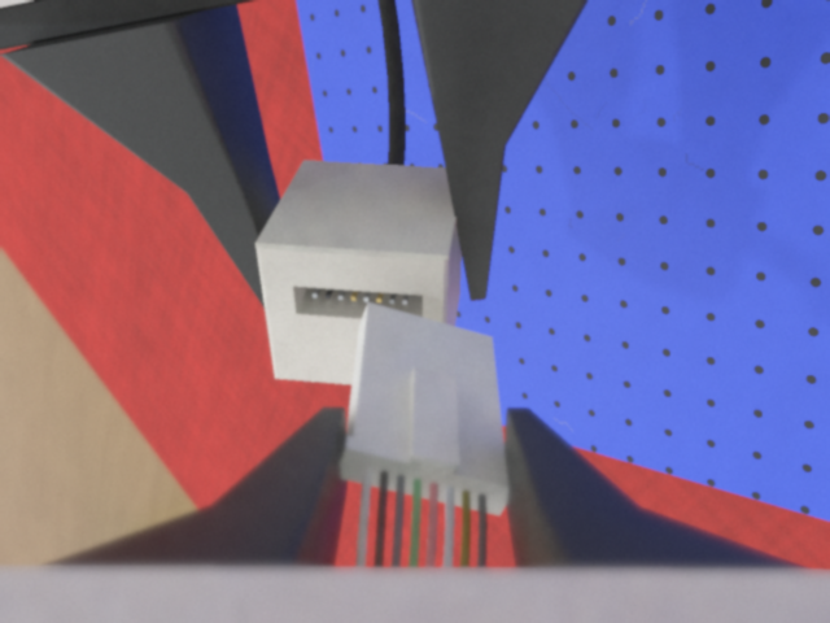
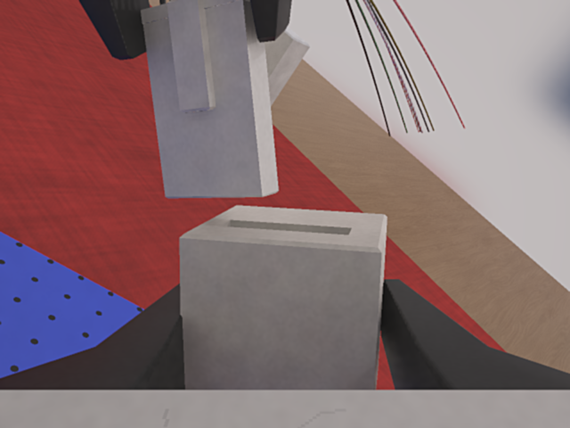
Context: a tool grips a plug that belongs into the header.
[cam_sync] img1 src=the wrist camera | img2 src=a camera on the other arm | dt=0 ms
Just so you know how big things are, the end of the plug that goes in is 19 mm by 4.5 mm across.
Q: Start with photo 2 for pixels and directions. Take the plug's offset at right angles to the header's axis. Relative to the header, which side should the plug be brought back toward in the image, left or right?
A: Right
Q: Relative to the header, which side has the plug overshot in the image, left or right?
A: Left
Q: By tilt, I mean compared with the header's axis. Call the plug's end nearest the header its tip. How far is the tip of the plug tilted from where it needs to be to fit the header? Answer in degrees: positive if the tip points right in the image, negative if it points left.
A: +6.5°
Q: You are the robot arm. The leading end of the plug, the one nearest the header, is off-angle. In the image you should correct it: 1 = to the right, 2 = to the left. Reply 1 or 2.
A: 2
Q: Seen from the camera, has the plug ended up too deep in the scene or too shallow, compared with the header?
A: Too deep
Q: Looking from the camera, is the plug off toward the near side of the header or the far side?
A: Far side
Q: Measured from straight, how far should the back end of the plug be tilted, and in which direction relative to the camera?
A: 1.8°, toward the camera
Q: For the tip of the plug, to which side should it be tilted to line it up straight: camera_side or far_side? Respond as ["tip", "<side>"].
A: ["tip", "far_side"]
